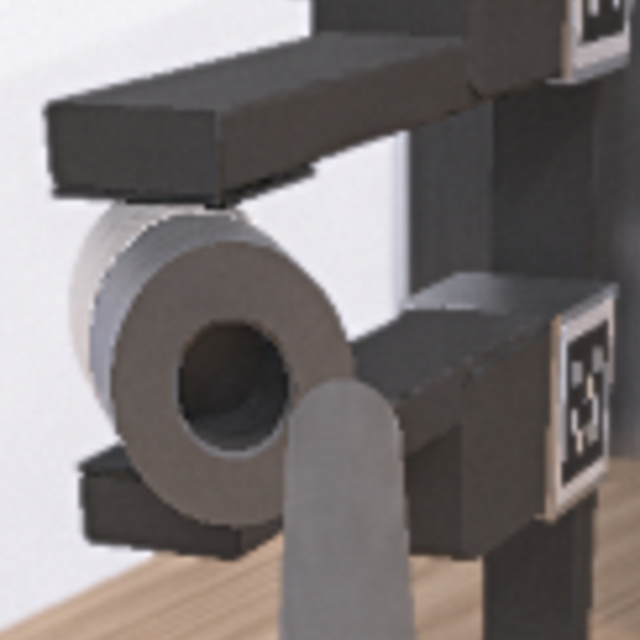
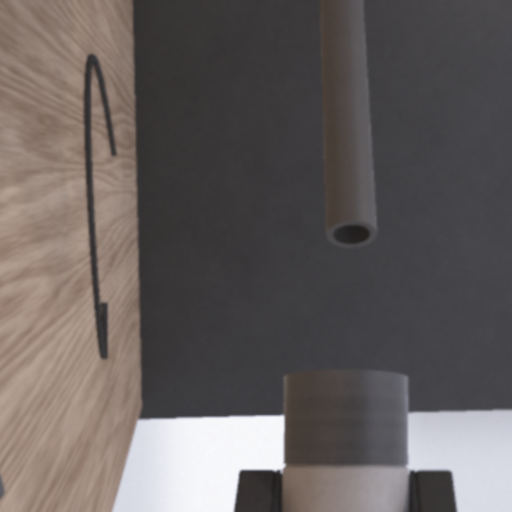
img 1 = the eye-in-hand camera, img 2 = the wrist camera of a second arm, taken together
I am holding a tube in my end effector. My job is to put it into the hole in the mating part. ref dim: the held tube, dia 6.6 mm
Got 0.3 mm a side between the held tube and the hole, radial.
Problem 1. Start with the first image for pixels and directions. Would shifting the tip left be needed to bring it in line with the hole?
yes

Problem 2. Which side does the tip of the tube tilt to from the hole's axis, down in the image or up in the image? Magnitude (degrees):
up, 2°

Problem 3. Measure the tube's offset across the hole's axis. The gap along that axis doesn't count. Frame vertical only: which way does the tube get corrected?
Toward the bottom

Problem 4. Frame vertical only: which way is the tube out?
Toward the top
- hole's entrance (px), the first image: (234, 389)
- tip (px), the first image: (344, 443)
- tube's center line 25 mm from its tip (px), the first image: (346, 591)
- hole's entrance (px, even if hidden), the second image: (346, 378)
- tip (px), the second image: (351, 234)
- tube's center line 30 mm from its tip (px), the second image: (343, 58)
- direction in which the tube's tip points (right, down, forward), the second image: [0.03, 0.92, -0.39]
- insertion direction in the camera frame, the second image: [-0.01, 0.98, -0.19]
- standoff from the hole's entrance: 18.3 mm
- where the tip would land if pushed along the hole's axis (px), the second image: (351, 374)
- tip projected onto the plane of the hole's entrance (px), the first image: (285, 375)
